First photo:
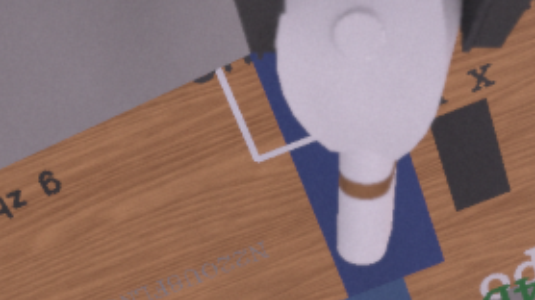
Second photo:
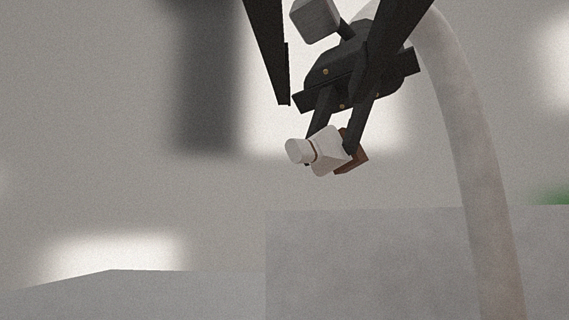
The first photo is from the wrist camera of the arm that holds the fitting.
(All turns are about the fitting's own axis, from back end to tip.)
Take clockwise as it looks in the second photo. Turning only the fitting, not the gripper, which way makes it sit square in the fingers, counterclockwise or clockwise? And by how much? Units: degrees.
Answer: clockwise, 15 degrees
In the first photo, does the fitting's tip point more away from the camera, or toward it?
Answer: away
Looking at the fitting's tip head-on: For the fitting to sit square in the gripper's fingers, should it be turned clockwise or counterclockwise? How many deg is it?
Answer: clockwise, 15 degrees
